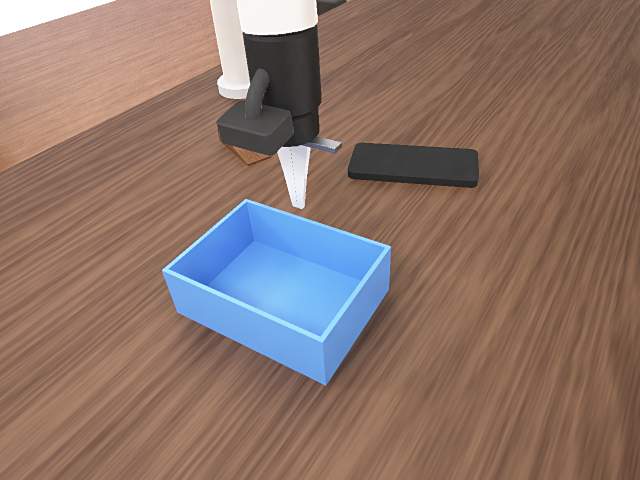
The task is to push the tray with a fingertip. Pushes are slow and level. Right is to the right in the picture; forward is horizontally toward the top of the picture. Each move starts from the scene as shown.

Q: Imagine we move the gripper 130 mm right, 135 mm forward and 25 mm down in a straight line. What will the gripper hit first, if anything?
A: The phone

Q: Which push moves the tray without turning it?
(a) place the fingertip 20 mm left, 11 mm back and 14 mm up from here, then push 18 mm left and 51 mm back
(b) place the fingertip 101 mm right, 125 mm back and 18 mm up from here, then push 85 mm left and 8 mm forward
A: (b)

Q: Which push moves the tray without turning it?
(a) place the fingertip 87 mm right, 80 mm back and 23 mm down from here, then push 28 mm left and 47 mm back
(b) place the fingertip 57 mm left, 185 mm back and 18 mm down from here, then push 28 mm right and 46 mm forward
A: (b)

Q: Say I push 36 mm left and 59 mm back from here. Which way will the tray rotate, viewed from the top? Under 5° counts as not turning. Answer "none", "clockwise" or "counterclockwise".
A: counterclockwise

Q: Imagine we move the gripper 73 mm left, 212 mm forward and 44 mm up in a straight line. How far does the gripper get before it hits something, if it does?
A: All the way

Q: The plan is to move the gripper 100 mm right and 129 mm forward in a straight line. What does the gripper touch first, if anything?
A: Nothing

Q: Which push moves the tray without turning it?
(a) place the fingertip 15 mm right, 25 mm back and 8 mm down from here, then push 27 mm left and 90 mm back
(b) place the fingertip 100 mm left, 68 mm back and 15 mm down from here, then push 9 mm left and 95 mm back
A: (a)

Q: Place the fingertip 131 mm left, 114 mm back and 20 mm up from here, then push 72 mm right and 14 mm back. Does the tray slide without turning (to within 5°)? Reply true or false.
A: false

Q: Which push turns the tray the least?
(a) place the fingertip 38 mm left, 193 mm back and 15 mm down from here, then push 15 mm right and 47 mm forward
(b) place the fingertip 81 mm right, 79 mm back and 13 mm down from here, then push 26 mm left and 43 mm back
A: (a)

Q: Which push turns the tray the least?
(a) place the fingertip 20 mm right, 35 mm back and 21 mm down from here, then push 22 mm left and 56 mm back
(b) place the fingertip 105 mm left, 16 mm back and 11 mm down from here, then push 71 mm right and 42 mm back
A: (a)

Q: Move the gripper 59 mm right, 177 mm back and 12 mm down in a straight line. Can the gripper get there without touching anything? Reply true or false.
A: false

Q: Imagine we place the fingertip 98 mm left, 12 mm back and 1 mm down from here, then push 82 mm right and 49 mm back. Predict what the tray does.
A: It slides, and turns clockwise by about 20° (seen from above).

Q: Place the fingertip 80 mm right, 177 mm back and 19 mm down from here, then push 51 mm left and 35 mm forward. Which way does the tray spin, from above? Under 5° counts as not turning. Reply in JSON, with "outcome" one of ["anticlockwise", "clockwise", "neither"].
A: {"outcome": "neither"}

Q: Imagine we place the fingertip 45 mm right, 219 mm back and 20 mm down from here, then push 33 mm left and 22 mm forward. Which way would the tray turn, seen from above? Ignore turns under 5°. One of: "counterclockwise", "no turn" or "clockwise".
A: clockwise
